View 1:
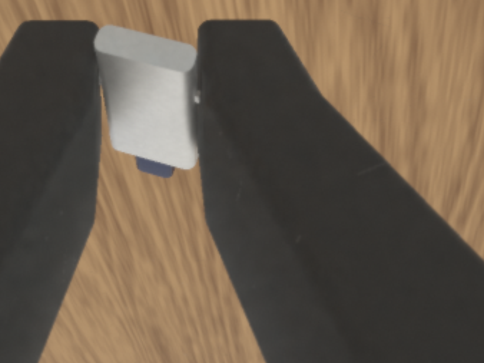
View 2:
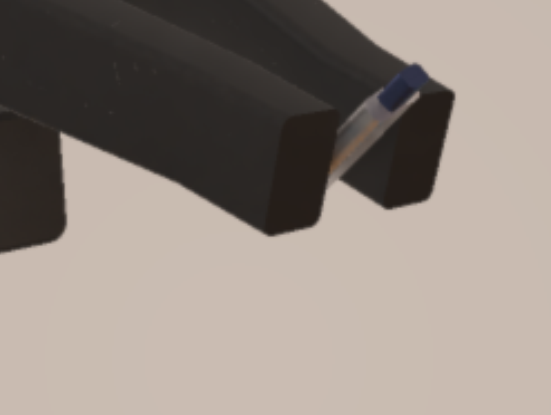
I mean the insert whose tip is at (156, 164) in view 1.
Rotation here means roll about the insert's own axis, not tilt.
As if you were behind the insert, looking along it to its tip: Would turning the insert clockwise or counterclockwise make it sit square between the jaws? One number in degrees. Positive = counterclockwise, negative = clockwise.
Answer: 18

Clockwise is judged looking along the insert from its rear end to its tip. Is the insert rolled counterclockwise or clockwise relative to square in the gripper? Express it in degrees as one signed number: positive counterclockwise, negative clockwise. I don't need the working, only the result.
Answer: -18

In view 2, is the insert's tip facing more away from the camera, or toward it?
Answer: Toward
